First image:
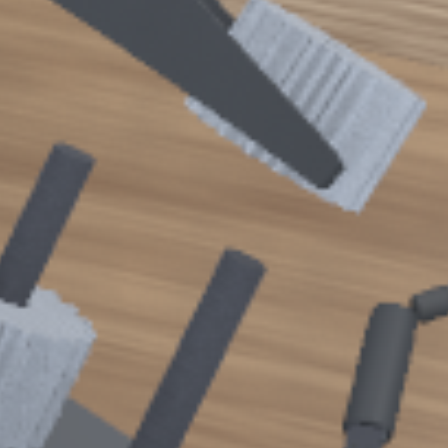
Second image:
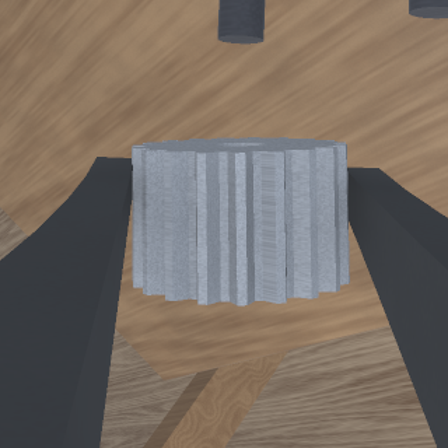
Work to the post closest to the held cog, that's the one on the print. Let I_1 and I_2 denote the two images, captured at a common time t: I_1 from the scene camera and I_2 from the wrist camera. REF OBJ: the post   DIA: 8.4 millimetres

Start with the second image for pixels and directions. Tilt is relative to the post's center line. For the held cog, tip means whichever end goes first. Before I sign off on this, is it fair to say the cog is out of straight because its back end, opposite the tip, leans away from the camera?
Yes

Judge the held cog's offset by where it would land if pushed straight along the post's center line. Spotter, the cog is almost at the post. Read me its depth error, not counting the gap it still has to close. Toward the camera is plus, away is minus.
+3.8 mm

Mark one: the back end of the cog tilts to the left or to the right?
right

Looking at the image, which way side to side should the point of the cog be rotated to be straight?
Right

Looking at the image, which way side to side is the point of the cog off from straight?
Left
